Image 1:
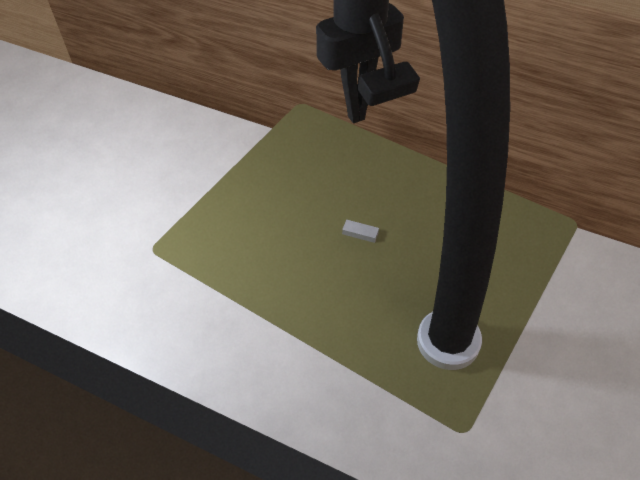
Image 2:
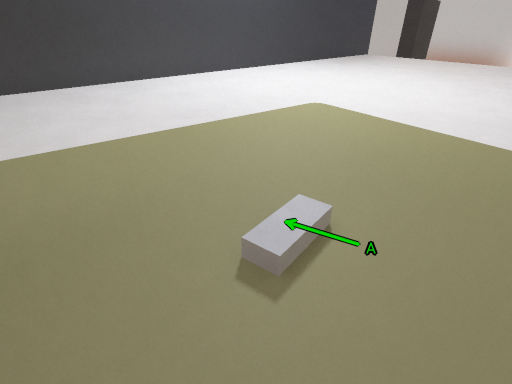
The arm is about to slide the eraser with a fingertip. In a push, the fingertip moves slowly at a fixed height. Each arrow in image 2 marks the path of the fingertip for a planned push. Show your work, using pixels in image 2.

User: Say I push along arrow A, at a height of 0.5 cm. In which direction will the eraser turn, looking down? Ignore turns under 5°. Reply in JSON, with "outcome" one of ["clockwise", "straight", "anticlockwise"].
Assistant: Center of mass: [290, 229]
Path: [358, 244] to [286, 221]
Looking along the push, its line passes 0.8 cm right of the center of mass.
Pushing on the right turns it counterclockwise.
Answer: {"outcome": "anticlockwise"}
